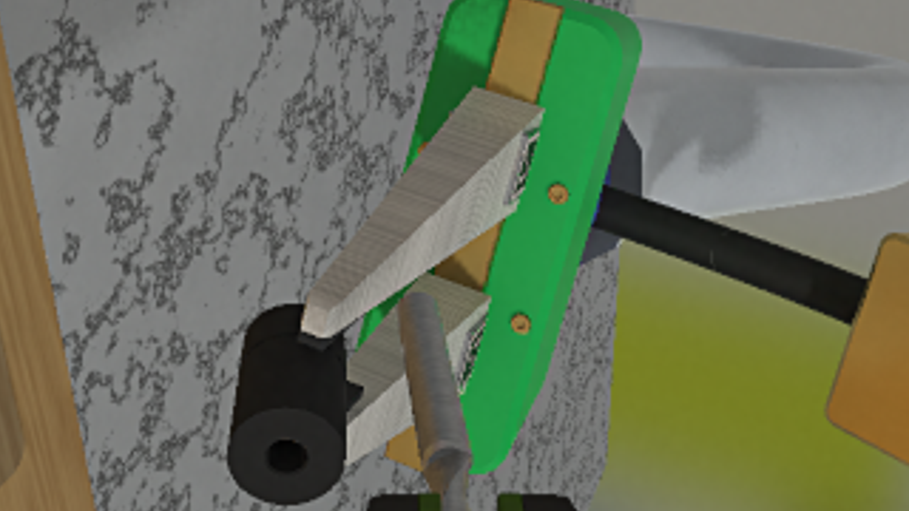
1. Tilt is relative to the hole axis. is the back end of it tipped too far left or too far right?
right
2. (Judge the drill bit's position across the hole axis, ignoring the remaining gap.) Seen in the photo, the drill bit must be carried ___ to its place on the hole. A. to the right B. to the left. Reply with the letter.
B
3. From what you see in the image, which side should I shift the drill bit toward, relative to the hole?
The left
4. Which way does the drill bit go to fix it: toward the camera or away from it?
Away from the camera, 29.3 mm.
